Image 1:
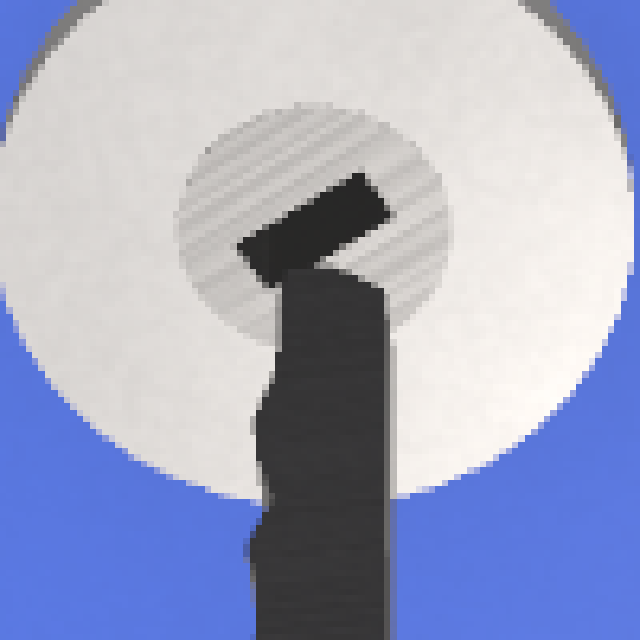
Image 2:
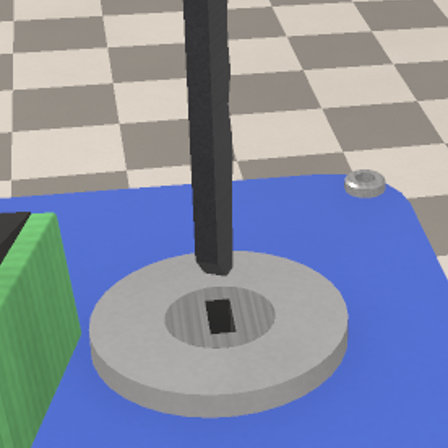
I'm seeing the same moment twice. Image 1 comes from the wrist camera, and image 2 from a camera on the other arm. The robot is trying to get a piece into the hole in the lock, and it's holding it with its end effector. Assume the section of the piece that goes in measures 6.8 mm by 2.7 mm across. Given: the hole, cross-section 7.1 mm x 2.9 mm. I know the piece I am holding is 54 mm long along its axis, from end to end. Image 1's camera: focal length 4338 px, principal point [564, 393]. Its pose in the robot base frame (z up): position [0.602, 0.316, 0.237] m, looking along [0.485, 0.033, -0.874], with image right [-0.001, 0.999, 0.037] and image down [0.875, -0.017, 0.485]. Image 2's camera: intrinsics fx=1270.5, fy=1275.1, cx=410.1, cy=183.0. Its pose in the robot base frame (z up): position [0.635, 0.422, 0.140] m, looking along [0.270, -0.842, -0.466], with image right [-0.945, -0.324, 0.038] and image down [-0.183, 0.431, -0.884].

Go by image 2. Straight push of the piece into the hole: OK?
No. Turn the piece 27° counterclockwise, as seen from its rear end. Then slide it straight in.
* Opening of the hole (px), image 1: [314, 230]
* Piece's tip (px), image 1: [313, 293]
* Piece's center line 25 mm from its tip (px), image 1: [304, 581]
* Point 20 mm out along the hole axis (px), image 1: [308, 443]
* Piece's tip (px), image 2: [218, 270]
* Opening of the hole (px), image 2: [220, 316]
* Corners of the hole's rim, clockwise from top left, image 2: [204, 301], [229, 298], [236, 332], [210, 334]
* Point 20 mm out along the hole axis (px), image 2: [214, 163]
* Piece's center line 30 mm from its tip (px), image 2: [209, 22]
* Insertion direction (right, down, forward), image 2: [-0.04, 0.88, 0.47]
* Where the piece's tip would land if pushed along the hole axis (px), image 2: [220, 316]
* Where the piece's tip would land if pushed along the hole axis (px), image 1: [315, 229]
